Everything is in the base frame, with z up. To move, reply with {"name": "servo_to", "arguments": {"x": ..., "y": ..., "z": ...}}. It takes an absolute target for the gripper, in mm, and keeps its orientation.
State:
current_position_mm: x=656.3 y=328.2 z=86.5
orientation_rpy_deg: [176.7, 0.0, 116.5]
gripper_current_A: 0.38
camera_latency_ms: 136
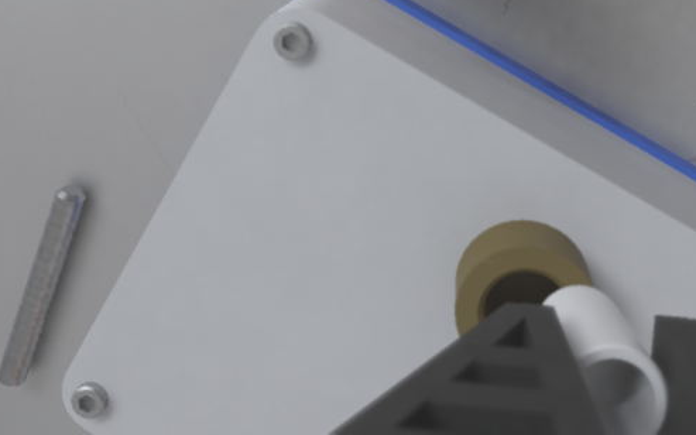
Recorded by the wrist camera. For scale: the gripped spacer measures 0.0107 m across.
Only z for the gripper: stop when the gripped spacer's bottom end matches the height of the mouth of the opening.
{"name": "servo_to", "arguments": {"x": 656.3, "y": 328.2, "z": 70.9}}
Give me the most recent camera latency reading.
136 ms
